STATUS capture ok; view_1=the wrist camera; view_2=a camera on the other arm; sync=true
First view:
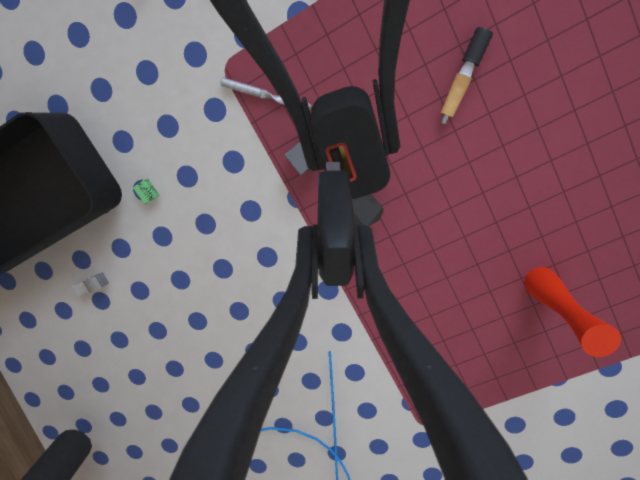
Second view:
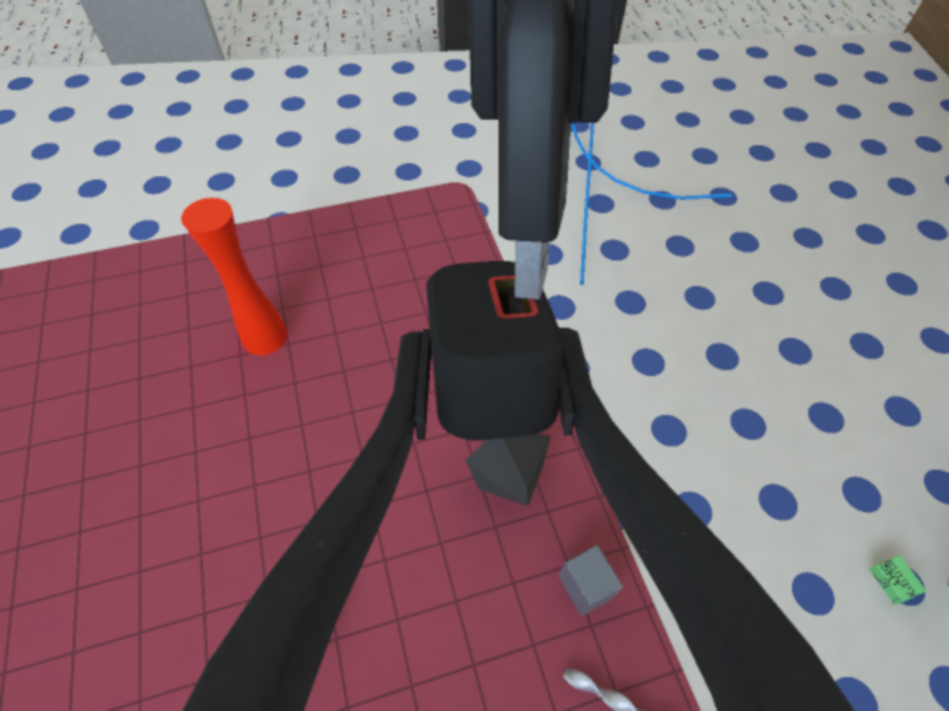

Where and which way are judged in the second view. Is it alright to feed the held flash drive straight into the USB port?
Not yet. Turn the held flash drive 18 degrees counterclockwise, as seen from its back end. Move the held flash drive 3 mm left and 5 mm towards the camera. Then slide it straight in.
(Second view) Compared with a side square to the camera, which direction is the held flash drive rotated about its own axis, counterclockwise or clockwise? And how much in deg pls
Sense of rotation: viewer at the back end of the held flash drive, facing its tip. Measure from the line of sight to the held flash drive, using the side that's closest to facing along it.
7 degrees clockwise
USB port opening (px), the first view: x=341, y=164
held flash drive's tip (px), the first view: x=332, y=177
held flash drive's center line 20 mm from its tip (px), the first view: x=334, y=209
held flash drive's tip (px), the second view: x=531, y=282
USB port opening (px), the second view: x=512, y=295
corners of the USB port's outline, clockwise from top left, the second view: x=493, y=280, x=520, y=278, x=532, y=312, x=503, y=315
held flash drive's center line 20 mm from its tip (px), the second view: x=535, y=173
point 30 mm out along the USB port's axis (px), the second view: x=514, y=118
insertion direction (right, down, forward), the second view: [0.02, 0.82, 0.58]
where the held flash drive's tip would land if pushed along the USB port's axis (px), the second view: x=531, y=283
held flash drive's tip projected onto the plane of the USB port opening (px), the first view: x=332, y=177
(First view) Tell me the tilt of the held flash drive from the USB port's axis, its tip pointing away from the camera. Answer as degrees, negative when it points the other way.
0
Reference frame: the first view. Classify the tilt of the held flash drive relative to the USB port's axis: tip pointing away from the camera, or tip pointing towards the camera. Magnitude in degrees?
0 degrees
